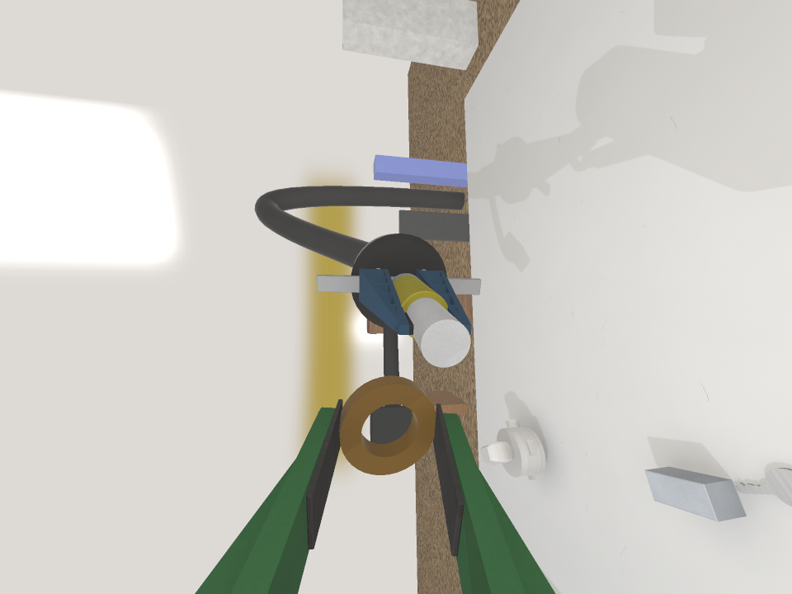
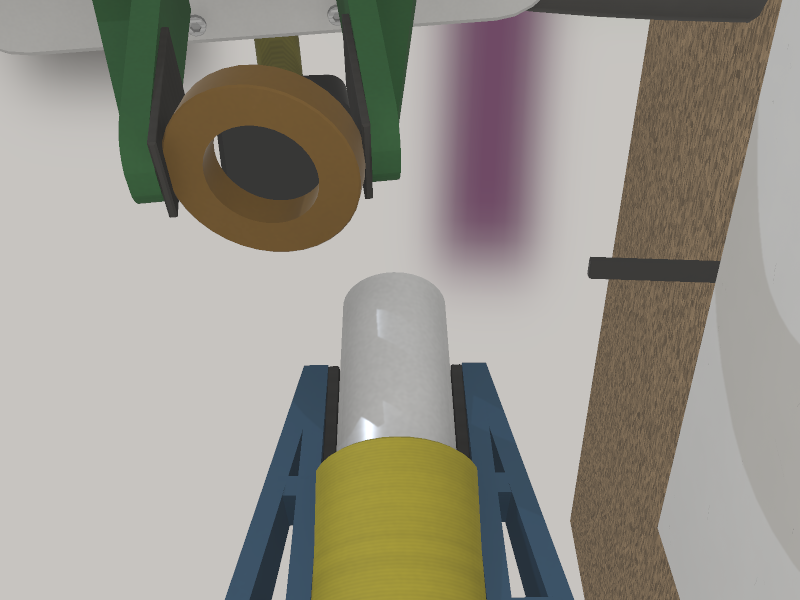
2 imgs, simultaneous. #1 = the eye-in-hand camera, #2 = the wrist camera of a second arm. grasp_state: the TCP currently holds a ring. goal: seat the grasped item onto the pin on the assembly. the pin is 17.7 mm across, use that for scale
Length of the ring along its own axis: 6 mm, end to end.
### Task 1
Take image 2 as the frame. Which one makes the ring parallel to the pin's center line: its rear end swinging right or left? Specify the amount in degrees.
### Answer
left, 7°

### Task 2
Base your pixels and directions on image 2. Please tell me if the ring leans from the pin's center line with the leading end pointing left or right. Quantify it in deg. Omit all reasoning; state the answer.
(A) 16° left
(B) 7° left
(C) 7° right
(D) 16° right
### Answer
B

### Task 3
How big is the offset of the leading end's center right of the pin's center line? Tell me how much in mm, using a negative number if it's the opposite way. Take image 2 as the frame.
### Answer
-23.0

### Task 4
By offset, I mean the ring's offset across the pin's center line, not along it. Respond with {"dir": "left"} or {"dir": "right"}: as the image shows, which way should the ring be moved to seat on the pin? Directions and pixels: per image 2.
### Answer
{"dir": "right"}

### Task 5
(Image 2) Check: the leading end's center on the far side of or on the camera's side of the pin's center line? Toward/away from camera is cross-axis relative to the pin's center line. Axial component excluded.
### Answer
camera's side

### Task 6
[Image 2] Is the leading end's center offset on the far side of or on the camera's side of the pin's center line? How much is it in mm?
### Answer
camera's side, 21.7 mm

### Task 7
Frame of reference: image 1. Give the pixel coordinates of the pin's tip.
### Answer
(445, 343)

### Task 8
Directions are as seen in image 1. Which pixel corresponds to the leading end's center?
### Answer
(386, 419)

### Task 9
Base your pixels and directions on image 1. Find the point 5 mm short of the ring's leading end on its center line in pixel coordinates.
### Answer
(389, 428)

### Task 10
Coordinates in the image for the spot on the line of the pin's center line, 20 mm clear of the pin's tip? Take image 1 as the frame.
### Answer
(467, 371)

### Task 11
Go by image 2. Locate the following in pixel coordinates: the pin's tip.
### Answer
(394, 308)

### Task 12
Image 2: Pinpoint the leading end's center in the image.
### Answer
(261, 176)

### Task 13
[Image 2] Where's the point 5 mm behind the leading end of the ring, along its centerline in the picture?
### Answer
(268, 158)

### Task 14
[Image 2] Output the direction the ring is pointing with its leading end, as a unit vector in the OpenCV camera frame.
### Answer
[-0.11, 0.70, -0.71]

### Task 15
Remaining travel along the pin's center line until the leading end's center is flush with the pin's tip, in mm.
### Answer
5.7 mm

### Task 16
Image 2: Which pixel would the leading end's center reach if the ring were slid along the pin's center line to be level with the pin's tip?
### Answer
(256, 200)

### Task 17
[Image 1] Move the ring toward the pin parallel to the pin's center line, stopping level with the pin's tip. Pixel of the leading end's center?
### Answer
(384, 408)
